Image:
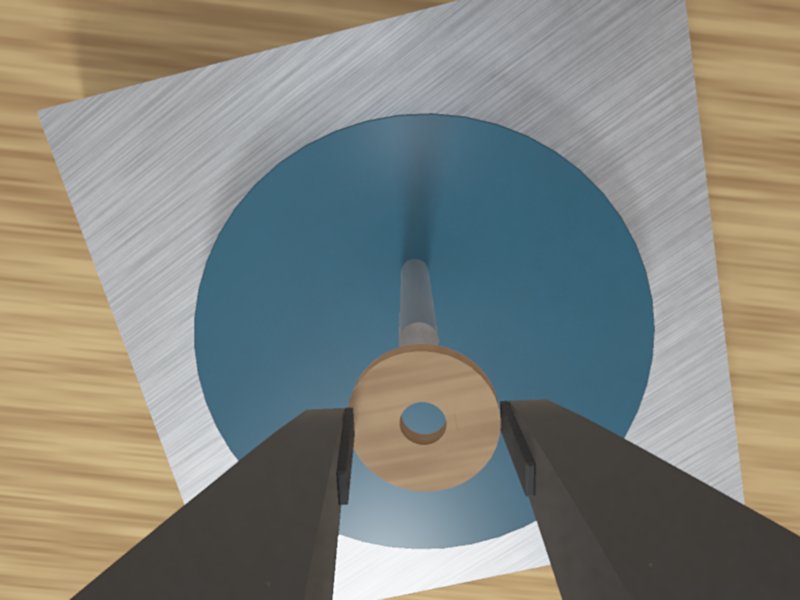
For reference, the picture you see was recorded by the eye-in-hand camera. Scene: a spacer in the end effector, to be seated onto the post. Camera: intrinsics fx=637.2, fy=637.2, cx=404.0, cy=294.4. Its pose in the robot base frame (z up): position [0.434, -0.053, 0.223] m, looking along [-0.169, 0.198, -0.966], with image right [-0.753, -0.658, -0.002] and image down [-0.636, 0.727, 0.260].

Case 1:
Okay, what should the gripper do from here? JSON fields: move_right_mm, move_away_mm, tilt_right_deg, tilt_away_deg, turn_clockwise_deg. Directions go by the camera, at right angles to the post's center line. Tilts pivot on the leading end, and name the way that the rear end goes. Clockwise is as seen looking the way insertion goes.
{"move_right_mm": -0.2, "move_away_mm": -9.4, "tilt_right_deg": 5, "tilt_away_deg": 0, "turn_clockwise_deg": 0}

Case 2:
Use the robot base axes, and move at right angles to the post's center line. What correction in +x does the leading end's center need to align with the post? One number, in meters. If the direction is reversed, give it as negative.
0.0068

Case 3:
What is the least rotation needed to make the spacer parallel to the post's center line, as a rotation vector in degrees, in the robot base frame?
[3, -3, 0]

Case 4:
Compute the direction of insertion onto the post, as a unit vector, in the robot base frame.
[0.00, 0.00, -1.00]

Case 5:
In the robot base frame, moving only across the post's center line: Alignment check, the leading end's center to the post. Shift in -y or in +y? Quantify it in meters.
-y, 0.0066 m

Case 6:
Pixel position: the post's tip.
(418, 341)

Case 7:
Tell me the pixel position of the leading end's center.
(424, 413)

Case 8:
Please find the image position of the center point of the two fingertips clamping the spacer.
(427, 417)

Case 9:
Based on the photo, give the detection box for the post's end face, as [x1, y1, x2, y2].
[398, 322, 438, 360]

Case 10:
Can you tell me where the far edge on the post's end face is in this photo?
(419, 360)

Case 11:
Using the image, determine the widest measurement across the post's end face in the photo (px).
40 px

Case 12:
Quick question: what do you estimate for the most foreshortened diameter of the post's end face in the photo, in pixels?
38 px

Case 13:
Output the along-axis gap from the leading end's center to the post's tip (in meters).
0.0124 m

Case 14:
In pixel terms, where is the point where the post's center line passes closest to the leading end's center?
(420, 364)

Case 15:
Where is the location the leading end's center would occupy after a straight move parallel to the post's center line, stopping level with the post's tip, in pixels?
(422, 386)
